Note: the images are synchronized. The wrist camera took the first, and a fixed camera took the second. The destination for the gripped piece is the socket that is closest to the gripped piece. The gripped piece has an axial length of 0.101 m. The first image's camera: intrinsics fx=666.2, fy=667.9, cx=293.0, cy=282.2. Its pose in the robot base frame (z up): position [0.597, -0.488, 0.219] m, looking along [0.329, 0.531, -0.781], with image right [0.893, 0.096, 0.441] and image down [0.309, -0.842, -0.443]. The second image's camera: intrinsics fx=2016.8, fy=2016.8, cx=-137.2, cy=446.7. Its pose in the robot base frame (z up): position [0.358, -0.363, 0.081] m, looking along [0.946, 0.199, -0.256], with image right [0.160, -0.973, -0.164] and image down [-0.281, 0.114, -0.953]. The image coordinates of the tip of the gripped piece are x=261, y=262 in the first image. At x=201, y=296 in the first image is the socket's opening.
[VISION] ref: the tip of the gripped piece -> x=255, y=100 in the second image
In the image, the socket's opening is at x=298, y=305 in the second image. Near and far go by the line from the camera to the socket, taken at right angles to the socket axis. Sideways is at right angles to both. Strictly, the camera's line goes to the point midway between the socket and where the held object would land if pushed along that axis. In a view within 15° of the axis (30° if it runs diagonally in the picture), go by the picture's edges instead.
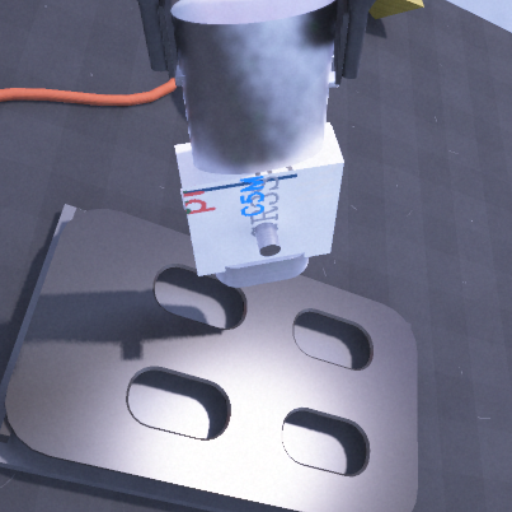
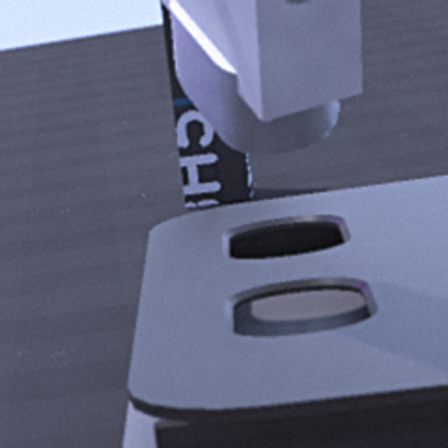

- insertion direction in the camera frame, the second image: [0.16, 0.95, 0.26]
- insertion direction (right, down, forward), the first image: [-0.44, 0.44, 0.78]
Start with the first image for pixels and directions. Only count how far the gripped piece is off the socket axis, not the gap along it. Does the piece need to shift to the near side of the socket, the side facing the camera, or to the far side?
near
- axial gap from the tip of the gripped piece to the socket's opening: 28.7 mm
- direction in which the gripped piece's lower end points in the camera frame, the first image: [-0.03, 0.50, 0.87]
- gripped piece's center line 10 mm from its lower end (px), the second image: x=252, y=40
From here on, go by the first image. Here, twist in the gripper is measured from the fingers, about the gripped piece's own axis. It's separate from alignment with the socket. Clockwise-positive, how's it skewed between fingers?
-14°
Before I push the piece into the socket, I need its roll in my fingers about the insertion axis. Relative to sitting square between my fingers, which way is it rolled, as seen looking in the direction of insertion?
Counterclockwise
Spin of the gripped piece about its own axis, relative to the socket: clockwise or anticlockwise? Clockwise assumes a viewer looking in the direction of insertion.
anticlockwise
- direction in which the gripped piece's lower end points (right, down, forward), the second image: [0.18, 0.76, 0.63]
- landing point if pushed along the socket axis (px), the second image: x=277, y=292
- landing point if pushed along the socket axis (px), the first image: x=229, y=299
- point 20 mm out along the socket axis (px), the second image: x=283, y=168
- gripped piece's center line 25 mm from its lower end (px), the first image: x=260, y=218
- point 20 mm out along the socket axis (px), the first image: x=221, y=271
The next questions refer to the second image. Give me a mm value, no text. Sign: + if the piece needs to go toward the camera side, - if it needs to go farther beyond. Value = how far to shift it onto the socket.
10.4
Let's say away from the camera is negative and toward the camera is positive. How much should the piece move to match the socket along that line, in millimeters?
+10.4 mm
